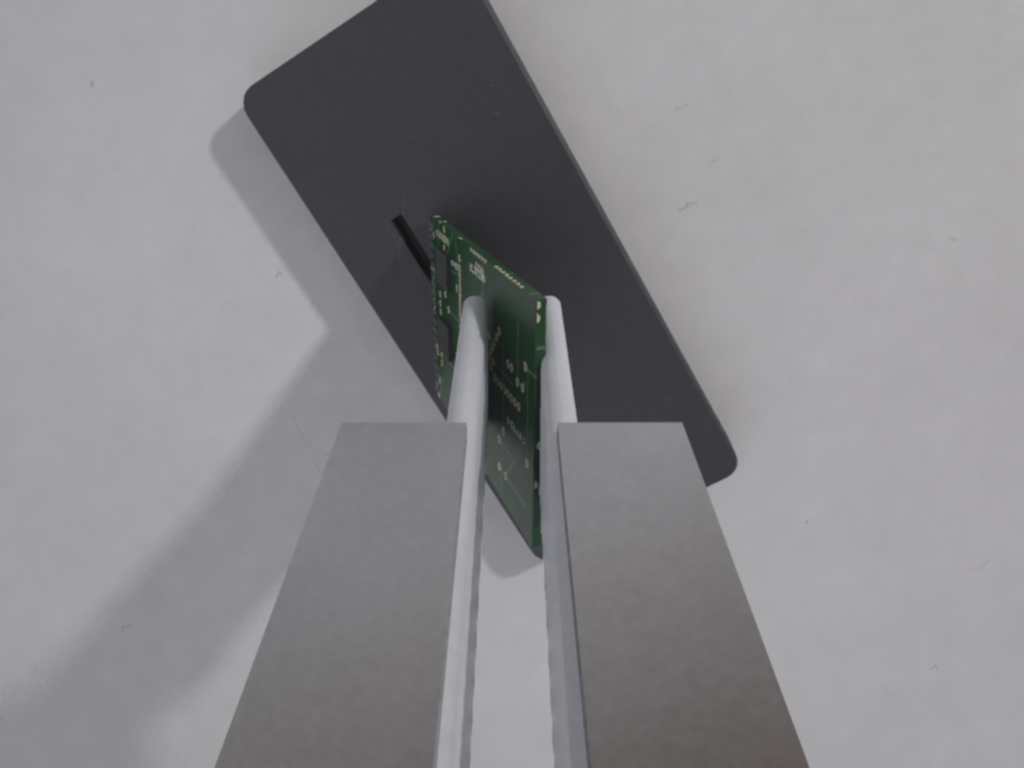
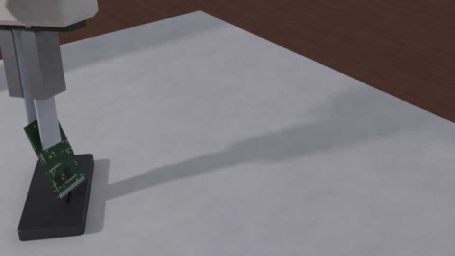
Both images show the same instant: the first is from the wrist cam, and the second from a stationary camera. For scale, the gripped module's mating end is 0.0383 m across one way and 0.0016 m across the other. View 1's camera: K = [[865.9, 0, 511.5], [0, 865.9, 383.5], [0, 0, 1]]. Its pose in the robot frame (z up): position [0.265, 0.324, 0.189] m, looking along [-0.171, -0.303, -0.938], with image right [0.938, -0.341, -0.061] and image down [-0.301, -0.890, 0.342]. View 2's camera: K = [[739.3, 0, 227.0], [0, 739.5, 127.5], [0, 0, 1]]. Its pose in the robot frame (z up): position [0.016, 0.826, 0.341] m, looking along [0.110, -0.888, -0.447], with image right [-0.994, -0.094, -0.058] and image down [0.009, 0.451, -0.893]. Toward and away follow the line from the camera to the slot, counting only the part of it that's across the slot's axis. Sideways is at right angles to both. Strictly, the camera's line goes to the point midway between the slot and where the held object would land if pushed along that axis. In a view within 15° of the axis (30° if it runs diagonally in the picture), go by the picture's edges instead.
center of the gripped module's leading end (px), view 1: [435, 304]
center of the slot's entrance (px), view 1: [445, 297]
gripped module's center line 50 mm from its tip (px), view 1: [501, 384]
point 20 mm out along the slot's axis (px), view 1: [432, 323]
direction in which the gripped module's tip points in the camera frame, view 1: [-0.29, -0.34, 0.89]
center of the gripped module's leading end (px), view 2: [72, 188]
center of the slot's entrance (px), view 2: [70, 191]
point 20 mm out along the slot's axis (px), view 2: [66, 171]
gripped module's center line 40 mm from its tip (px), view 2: [53, 148]
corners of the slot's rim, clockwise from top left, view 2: [70, 179], [73, 179], [69, 202], [66, 203]
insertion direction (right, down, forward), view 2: [0.06, 0.89, 0.45]
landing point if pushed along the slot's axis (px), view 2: [72, 190]
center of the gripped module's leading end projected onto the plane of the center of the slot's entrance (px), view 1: [436, 302]
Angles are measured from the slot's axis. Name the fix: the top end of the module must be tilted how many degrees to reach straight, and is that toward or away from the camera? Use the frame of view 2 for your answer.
14 degrees toward the camera
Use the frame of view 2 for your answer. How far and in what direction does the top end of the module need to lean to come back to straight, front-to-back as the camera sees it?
14° toward the camera
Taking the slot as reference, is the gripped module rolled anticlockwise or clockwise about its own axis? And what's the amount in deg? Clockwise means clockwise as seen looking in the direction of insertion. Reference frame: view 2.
clockwise, 31 deg
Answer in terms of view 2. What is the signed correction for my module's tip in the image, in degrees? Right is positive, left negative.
-15°
